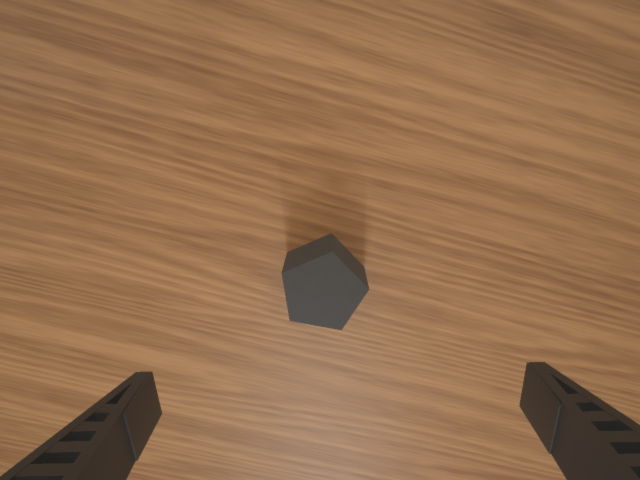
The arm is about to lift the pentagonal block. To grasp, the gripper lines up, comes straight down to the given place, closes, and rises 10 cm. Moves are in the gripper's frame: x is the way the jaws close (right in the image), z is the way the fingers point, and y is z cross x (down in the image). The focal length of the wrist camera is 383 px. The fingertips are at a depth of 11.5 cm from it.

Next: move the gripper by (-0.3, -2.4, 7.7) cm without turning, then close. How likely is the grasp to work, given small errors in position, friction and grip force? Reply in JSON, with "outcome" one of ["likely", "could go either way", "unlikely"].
{"outcome": "unlikely"}

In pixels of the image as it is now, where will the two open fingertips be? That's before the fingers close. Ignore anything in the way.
(209, 234) and (443, 225)

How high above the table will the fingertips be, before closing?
1.0 cm

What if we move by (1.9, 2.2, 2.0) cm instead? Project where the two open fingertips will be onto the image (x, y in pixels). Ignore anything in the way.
(241, 400) and (541, 394)

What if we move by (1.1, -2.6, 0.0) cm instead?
(177, 316) and (576, 304)

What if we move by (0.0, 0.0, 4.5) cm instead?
(203, 314) and (469, 306)

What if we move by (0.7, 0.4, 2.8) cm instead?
(210, 346) and (505, 339)
